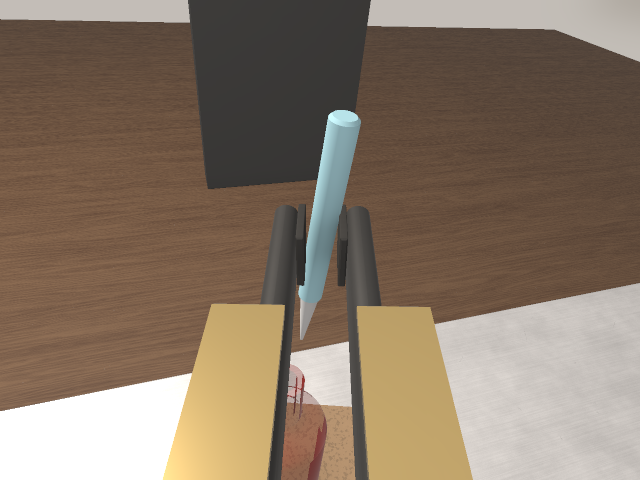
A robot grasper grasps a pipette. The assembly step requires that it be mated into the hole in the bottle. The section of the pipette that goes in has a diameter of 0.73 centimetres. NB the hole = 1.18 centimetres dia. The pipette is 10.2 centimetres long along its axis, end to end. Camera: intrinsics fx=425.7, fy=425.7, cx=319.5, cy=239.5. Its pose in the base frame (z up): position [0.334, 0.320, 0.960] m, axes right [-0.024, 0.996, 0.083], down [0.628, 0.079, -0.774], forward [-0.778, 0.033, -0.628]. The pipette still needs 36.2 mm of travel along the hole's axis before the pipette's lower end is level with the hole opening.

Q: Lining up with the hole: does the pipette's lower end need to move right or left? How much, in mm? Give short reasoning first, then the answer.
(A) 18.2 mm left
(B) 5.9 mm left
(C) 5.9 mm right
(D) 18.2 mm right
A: Leading end at (301, 338), hole at (285, 380)
Gap along the axis ≈ 36.2 mm
Pushed straight in, it lands at (297, 385)
Its miss has a component of 12.2 px right
Scale that way ≈ 2.08 px/mm
Offset = 12.2 / 2.08 = 5.9 mm
Final answer: B

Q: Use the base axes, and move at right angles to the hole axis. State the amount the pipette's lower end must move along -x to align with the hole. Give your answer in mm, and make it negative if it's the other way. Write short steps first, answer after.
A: Move right ≈ -5.9 mm, along [-0.01, 1.00, 0.00]
Move to the far side ≈ 2.7 mm, along [-1.00, -0.01, 0.00]
x: -5.9 × -0.01 + 2.7 × -1.0 = -2.6 mm
Final answer: 2.6

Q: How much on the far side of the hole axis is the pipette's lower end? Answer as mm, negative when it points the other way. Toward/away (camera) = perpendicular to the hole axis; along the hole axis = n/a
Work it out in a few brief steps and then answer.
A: Leading end at (301, 338), hole at (285, 380)
Gap along the axis ≈ 36.2 mm
Pushed straight in, it lands at (297, 385)
Its miss has a component of 5.1 px to the near side
Scale that way ≈ 1.85 px/mm
Offset = 5.1 / 1.85 = 2.8 mm
Final answer: -2.8

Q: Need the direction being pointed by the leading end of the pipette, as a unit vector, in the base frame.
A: [-0.03, -0.06, -1.00]

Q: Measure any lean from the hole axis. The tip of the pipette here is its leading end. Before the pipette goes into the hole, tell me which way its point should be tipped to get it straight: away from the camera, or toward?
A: Toward

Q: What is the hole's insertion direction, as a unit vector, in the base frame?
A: [0.00, 0.00, -1.00]

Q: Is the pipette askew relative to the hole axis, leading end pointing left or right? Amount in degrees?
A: 4° left

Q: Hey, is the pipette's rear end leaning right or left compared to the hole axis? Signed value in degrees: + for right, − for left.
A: 4

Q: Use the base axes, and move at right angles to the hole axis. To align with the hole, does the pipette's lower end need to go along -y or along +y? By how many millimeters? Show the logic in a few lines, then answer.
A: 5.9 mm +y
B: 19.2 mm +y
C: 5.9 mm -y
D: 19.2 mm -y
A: Move right ≈ -5.9 mm, along [-0.01, 1.00, 0.00]
Move to the far side ≈ 2.7 mm, along [-1.00, -0.01, 0.00]
y: -5.9 × 1.0 + 2.7 × -0.01 = -5.9 mm
Final answer: C
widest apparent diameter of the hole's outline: 24 px
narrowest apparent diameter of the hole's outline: 22 px
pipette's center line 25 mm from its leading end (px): (309, 300)
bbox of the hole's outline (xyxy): [273, 369, 297, 391]
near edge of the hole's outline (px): (284, 391)
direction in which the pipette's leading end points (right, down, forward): [-0.15, 0.75, 0.65]
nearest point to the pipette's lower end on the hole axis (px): (288, 332)
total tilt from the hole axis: 4°
